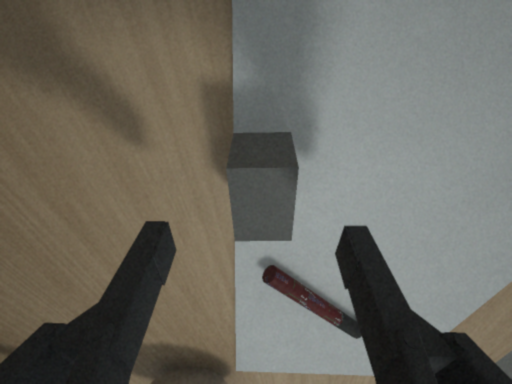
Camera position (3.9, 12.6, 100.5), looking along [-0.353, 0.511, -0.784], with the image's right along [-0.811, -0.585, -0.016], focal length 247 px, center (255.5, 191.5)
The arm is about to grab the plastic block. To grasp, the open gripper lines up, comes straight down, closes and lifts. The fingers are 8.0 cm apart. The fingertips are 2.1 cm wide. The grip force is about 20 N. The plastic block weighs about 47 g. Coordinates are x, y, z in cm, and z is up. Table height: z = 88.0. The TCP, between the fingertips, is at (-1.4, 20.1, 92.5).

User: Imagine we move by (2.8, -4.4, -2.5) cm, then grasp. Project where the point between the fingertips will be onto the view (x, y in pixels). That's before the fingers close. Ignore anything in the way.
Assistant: (263, 113)

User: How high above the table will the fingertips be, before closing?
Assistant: 2.0 cm

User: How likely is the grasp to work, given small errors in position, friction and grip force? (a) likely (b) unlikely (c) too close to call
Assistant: b

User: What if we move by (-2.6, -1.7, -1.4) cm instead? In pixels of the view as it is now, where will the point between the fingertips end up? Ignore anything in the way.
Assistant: (314, 219)

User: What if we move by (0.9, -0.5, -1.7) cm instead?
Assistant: (246, 200)

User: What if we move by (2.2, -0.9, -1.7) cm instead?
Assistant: (230, 182)

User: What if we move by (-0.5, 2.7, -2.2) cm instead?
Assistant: (237, 236)
